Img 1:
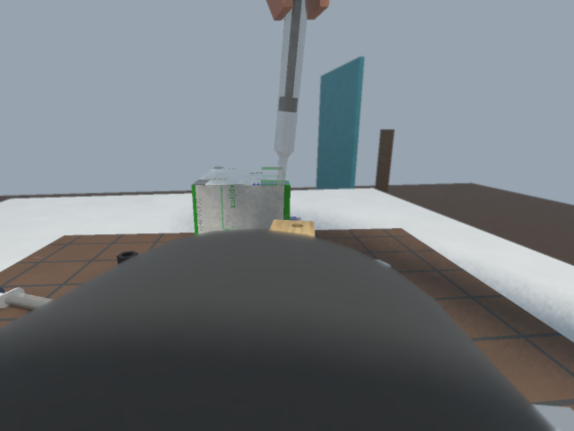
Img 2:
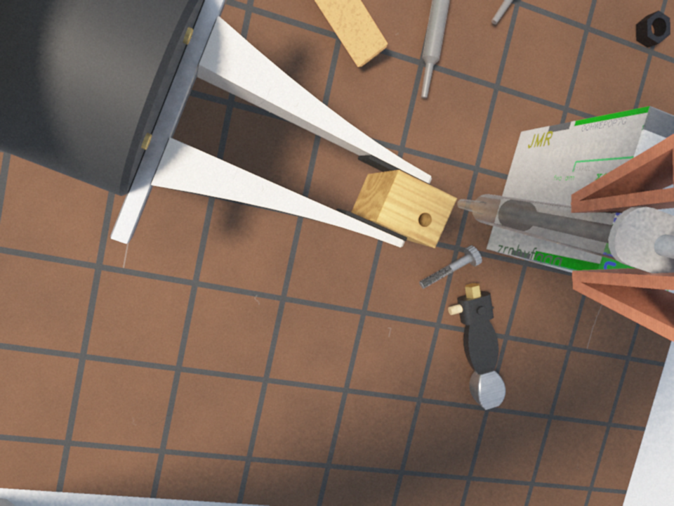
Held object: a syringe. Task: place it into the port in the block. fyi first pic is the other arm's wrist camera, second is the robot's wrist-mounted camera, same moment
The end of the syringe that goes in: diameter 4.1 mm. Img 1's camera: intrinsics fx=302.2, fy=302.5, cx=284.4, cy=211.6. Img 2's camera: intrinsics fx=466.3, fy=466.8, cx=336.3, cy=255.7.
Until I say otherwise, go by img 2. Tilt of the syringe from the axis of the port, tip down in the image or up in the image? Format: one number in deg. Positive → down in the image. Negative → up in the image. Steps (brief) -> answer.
Tip at x=461, y=203
50 mm back along its center line: x=535, y=218
If it were straight, that would be at x=553, y=208
The difference has a component of 11.9 px down in the image
At about 4.01 px/mm, that's 11.9 / 4.01 = 3.0 mm
Its rear end leans asin(3.0 / 50) = 3° that way, so its tip points up in the image
Answer: -3

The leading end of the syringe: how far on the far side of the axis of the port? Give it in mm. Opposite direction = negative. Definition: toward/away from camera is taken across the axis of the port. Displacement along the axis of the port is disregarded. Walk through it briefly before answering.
Img 2: tip at x=461, y=203, port at x=425, y=219
Img 1: tip at x=280, y=192, port at x=297, y=225
Let g be the gap along the axis, d the offset away from img 2's camera, and s the offset downward in img 2
s ≈ -7.2 mm
In img 2 it looks 11.8 mm out along the axis: 0.38 g + 0.92 d + 0.05 s = 11.8
In img 1 it looks 15.9 mm out along the axis: 0.95 g + 0.31 d + 0.09 s = 15.9
Solving: g = 15.1 mm, d = 7.0 mm
Answer: 7.0

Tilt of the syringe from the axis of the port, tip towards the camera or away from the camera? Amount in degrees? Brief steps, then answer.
Tip at x=461, y=203
50 mm back along its center line: x=535, y=218
If it were straight, that would be at x=553, y=208
The difference has a component of 15.1 px towards the camera
At about 3.5 px/mm, that's 15.1 / 3.5 = 4.3 mm
Its rear end leans asin(4.3 / 50) = 5° that way, so its tip points away from the camera
Answer: 5° away
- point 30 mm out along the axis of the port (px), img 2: x=460, y=225
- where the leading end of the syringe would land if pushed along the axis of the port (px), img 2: x=443, y=202
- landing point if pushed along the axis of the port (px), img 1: x=279, y=222
